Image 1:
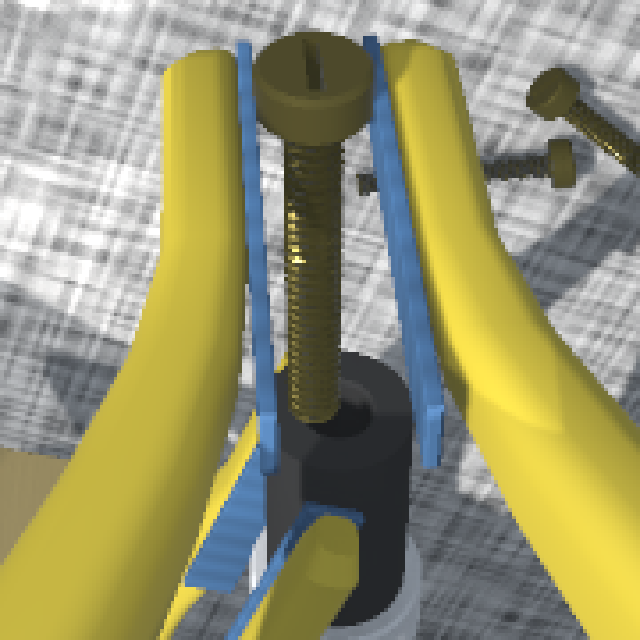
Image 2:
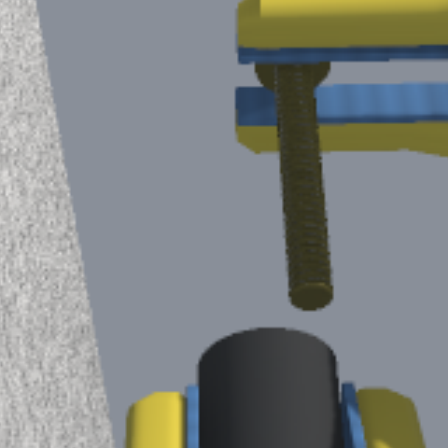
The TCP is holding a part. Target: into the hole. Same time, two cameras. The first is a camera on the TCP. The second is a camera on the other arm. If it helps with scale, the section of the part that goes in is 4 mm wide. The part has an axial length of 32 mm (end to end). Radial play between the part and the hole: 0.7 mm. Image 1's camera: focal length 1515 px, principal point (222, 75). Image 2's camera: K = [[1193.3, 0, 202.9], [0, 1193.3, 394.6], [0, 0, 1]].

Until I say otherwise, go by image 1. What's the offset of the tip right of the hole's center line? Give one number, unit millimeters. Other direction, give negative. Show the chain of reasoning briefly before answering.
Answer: Tip at (313, 404), hole at (338, 408)
Gap along the axis ≈ 5.5 mm
Pushed straight in, it lands at (313, 451)
Its miss has a component of 24.3 px left
Scale that way ≈ 12.9 px/mm
Offset = 24.3 / 12.9 = 1.9 mm
=> -1.9
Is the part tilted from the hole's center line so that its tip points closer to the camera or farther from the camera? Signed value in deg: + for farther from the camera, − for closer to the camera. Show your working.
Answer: If it were straight, the part would be seen about 39° from end-on
It's seen about 39° from end-on
Its tail end leans 39 - 39 = 0°
=> 0
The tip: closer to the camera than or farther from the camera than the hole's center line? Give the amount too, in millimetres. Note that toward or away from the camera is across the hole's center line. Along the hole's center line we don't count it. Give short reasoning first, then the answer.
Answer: Image 1: tip at (313, 404), hole at (338, 408)
Image 2: tip at (311, 299), hole at (267, 367)
Let g be the gap along the axis, d the offset away from image 1's camera, and s the offset to the right in image 1
s ≈ -1.9 mm
In image 1 it looks 0.2 mm out along the axis: 0.63 g + 0.77 d + 0.01 s = 0.2
In image 2 it looks 5.7 mm out along the axis: 0.84 g - 0.01 d - 0.55 s = 5.7
Solving: g = 5.5 mm, d = -4.2 mm
=> 4.2 mm closer
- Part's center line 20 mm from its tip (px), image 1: (313, 207)
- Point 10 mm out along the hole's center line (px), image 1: (339, 321)
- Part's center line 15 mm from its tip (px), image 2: (301, 170)
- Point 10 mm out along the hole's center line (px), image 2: (262, 275)
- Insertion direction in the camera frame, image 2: [0.02, 0.85, -0.53]
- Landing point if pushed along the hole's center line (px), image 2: (315, 351)
